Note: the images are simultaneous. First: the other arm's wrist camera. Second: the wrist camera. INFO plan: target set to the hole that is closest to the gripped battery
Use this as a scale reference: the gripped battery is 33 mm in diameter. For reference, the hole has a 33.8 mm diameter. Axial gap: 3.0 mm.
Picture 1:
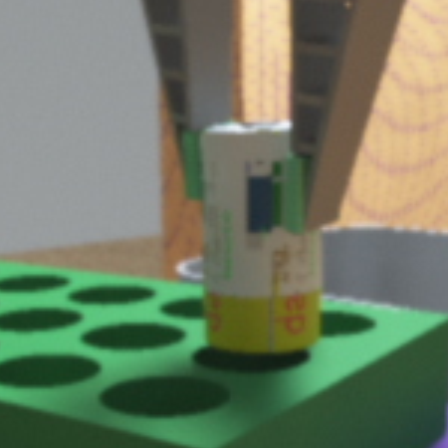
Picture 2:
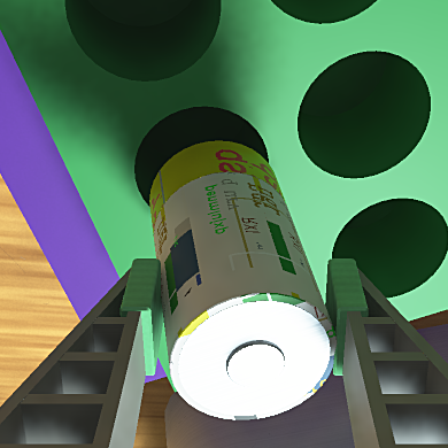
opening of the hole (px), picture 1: (250, 355)
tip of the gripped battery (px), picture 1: (261, 339)
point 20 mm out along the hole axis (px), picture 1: (249, 287)
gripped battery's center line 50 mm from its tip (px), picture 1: (260, 166)
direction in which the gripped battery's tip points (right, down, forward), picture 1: [0.06, 0.97, 0.24]
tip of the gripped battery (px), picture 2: (214, 199)
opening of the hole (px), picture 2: (202, 169)
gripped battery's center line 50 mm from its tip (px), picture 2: (246, 325)
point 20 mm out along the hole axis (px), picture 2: (210, 210)
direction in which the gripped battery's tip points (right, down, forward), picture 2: [-0.16, -0.61, 0.78]
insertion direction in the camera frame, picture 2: [-0.14, -0.60, 0.79]
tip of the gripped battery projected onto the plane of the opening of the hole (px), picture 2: (213, 193)
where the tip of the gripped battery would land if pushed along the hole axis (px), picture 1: (261, 348)
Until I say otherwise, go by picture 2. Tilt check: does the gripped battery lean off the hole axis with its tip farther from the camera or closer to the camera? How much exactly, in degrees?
closer, 1.0°
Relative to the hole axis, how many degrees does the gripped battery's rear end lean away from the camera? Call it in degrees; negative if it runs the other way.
1.0
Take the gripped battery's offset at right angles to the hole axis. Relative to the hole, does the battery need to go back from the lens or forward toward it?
Forward toward the lens, 7.3 mm.
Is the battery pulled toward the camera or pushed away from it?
pushed
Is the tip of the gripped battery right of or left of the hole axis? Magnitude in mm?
right, 1.6 mm
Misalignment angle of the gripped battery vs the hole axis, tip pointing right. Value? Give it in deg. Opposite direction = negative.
-1.0
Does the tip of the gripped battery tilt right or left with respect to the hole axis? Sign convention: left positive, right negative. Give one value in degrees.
1.0
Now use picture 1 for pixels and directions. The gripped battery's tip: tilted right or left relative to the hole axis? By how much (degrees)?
right, 0.2°
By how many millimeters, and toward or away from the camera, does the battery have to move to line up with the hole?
6.7 mm toward the camera.
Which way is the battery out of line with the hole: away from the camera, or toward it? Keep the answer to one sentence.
It is out of line away from the camera.
